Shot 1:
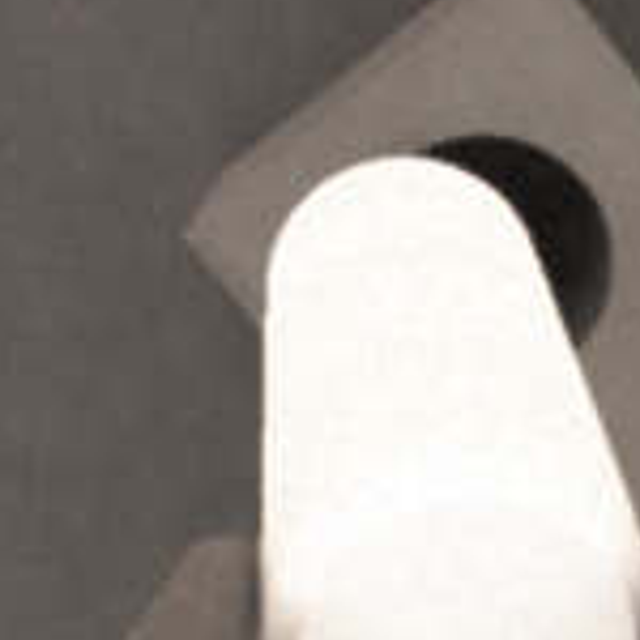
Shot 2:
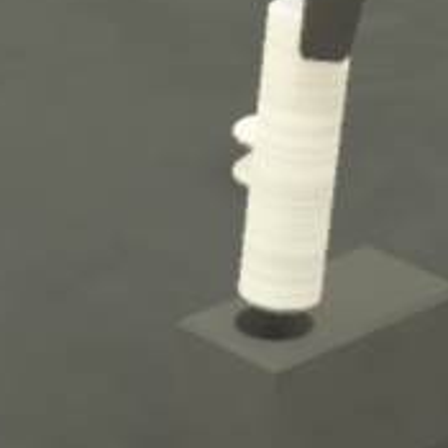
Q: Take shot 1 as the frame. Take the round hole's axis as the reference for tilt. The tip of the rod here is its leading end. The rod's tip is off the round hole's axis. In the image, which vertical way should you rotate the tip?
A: Down

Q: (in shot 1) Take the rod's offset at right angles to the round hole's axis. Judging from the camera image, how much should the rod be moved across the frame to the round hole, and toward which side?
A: 6 mm toward the right

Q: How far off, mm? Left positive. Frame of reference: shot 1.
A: 6 mm

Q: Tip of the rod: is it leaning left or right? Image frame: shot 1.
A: Left.
